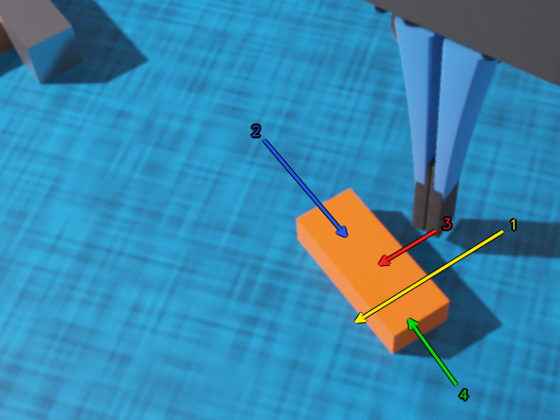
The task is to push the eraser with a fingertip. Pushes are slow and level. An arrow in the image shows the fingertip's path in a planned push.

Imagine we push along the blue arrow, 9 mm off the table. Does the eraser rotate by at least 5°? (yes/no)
no
